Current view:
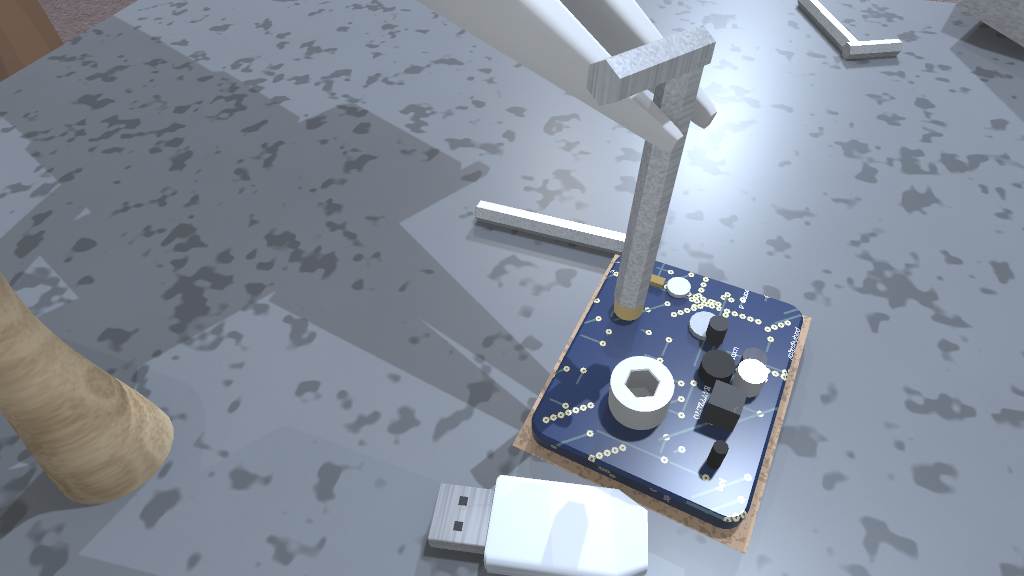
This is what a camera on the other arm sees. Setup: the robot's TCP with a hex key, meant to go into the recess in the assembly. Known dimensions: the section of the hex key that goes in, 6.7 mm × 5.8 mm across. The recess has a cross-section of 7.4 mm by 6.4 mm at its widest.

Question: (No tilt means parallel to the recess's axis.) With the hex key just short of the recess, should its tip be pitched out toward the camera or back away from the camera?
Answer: Back away from the camera

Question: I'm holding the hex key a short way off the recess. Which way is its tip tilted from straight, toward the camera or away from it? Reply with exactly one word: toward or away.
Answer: toward

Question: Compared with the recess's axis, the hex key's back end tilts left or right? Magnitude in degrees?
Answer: right, 4 deg

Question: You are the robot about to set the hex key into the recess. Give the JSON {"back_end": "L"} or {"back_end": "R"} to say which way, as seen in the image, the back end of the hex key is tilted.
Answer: {"back_end": "R"}

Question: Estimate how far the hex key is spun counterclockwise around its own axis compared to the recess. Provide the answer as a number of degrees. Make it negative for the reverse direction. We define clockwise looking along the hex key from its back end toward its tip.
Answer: -21

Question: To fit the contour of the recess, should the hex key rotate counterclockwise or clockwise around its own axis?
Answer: counterclockwise

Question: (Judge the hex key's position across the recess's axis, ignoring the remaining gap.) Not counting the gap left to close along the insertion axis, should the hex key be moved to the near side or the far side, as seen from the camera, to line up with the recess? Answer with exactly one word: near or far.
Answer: near

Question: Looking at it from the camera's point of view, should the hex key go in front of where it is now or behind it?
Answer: front

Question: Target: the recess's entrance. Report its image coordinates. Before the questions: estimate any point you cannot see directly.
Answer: (642, 383)

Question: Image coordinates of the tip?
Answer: (629, 300)

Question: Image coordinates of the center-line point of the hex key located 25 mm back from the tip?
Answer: (650, 203)

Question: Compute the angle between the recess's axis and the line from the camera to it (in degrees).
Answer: 30 deg

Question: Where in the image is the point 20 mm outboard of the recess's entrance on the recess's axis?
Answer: (652, 331)

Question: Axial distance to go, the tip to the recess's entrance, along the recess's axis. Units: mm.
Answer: 12.4 mm

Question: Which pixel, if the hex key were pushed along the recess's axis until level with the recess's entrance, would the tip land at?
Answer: (624, 332)

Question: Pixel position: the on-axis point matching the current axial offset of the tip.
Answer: (647, 352)

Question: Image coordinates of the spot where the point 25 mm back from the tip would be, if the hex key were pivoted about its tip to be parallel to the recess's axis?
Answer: (639, 218)
